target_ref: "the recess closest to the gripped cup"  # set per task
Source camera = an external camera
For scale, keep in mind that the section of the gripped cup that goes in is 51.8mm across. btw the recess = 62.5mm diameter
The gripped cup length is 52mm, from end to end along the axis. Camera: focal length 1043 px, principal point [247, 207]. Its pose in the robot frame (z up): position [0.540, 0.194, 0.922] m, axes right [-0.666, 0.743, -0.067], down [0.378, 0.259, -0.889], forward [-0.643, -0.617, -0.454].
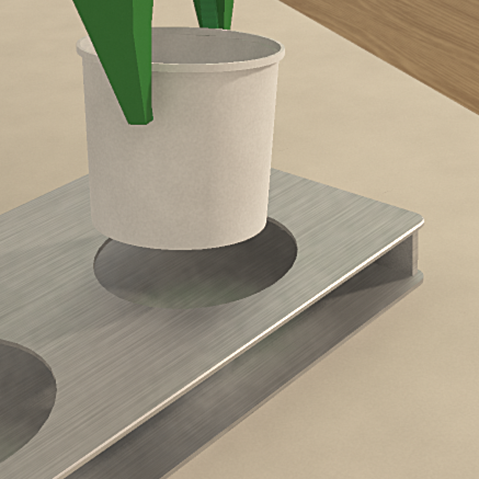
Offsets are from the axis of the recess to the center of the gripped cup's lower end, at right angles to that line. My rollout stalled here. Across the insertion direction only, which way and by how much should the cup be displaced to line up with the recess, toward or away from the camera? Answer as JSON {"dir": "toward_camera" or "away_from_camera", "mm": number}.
{"dir": "away_from_camera", "mm": 1.5}
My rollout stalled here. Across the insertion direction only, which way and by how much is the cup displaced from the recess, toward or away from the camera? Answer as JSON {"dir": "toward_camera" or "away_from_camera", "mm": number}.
{"dir": "toward_camera", "mm": 1.5}
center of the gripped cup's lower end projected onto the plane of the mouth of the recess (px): [183, 257]
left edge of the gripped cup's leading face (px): [91, 218]
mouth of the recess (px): [195, 253]
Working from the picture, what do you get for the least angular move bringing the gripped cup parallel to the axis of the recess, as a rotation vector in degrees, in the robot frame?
[-1, 10, 0]
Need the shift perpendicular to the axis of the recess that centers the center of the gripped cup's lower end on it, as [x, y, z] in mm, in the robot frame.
[-3.8, 1.4, 0.0]
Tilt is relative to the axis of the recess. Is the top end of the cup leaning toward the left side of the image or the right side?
Right side
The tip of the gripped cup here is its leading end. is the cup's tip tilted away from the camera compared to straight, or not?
no
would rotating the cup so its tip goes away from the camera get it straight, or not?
yes
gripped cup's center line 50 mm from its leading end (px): [181, 51]
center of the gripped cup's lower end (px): [179, 218]
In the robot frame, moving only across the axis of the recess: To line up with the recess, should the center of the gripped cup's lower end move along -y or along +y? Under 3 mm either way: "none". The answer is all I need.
none
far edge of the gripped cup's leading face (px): [175, 190]
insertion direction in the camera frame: [0.07, 0.89, 0.45]
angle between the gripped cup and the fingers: 7°
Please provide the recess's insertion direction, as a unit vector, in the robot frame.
[0.00, 0.00, -1.00]
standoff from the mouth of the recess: 13.4 mm
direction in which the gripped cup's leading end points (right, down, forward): [-0.03, 0.94, 0.33]
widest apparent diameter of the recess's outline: 205 px
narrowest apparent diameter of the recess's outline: 100 px
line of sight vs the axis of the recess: 61°
